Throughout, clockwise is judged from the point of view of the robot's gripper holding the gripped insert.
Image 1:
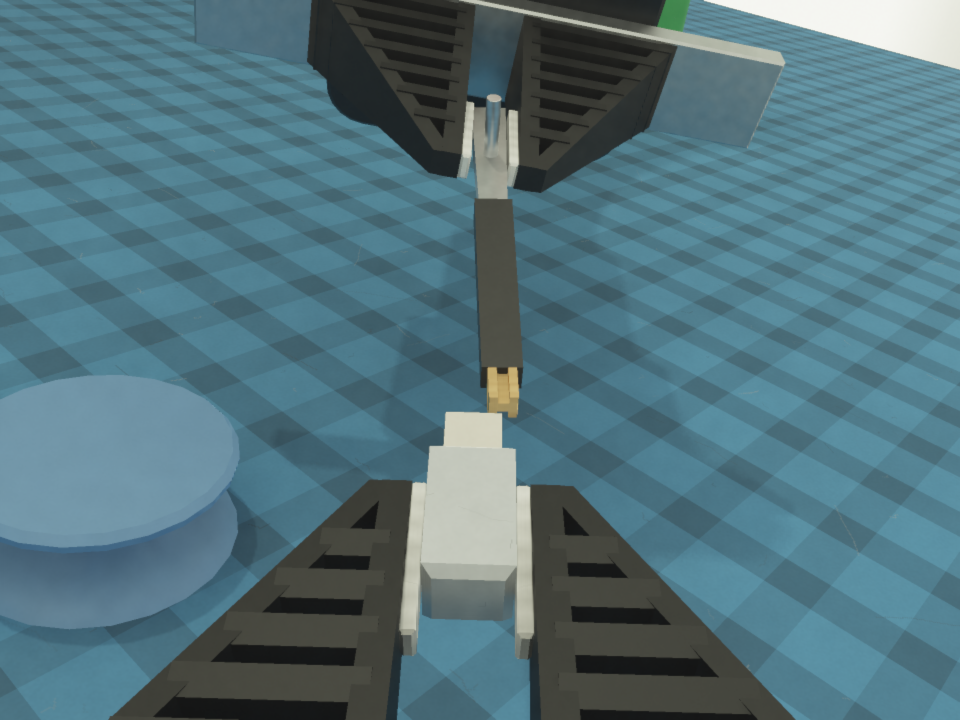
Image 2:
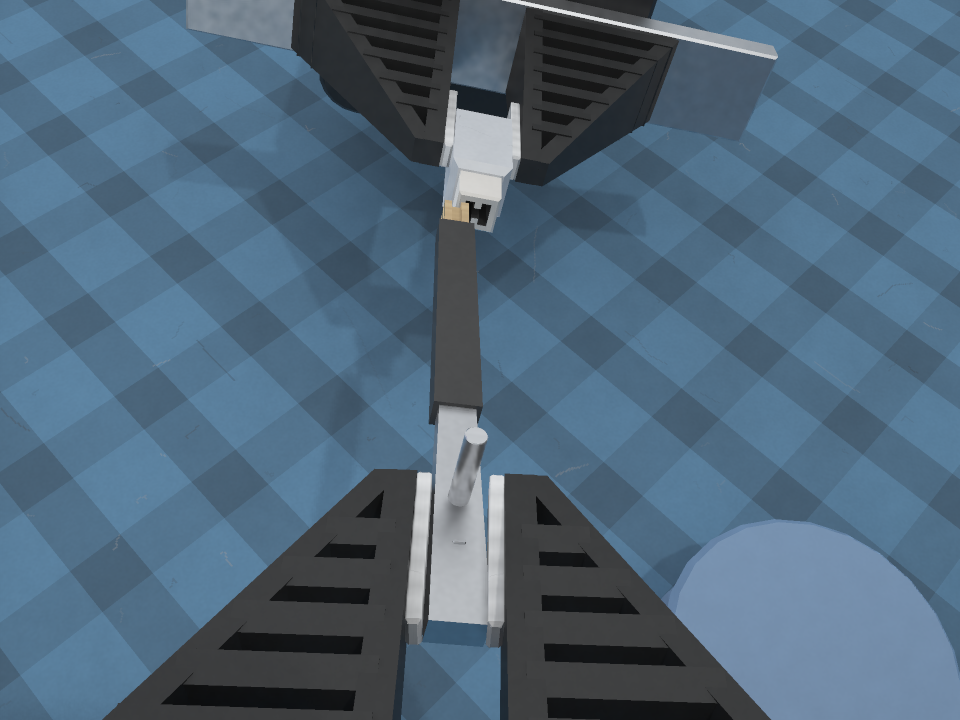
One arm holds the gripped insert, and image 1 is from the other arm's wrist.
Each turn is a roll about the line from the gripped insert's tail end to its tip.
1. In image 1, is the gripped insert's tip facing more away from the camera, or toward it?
Toward
